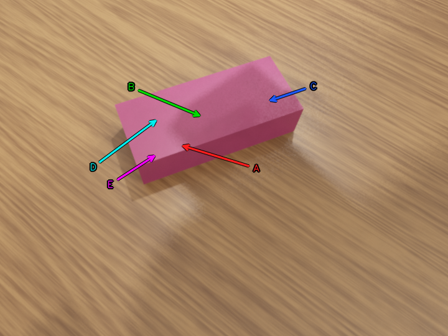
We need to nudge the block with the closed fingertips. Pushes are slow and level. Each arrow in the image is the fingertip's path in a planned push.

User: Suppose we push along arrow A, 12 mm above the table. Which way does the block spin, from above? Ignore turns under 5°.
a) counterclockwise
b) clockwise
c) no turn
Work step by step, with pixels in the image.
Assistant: The push goes from (248, 166) to (183, 146).
In the image, it goes mostly left.
The center of mass is at (208, 118).
The push's line passes below the center of mass.
Pushing left, below the center of mass, turns it clockwise.
Answer: b
